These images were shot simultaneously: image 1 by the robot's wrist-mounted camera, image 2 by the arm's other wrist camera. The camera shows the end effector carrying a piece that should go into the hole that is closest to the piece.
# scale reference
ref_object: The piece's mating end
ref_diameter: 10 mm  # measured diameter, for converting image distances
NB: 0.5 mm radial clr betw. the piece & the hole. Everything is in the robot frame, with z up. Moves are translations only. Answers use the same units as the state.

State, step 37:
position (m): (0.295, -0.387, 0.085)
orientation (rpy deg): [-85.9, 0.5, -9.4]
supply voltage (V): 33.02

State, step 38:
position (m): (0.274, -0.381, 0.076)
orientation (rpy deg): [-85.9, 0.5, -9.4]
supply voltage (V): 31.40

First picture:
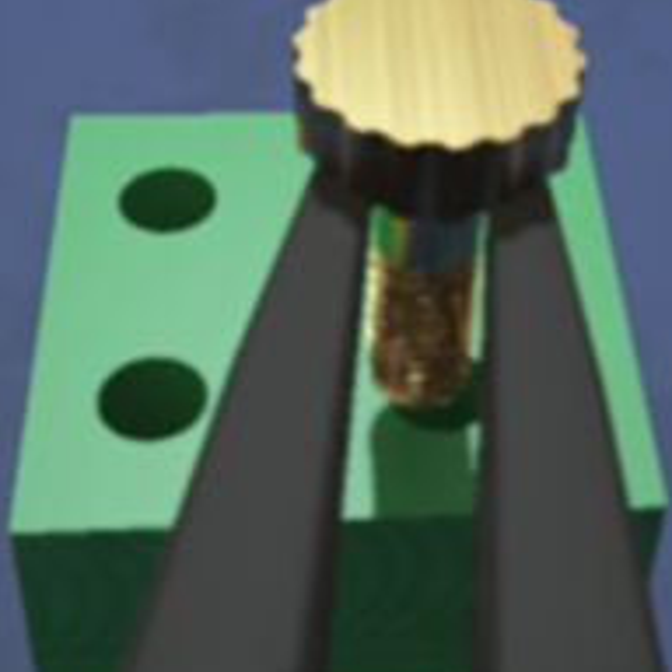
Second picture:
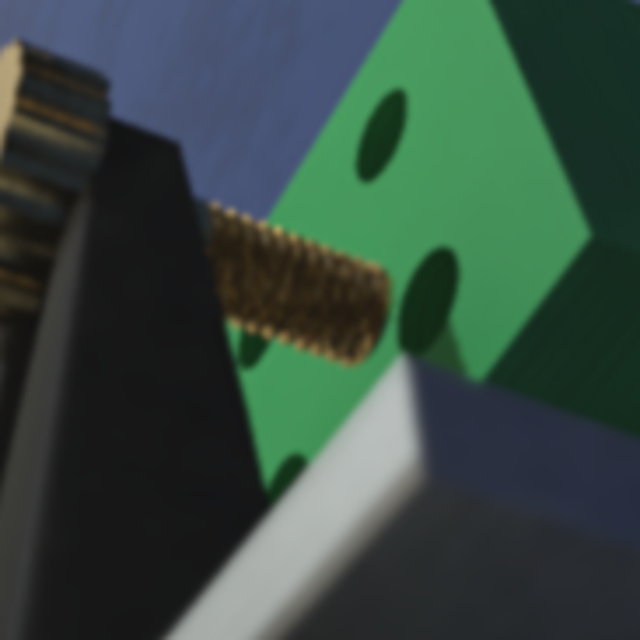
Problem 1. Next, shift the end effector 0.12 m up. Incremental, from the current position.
(0.000, 0.000, 0.120)

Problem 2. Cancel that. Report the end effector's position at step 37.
(0.295, -0.387, 0.085)
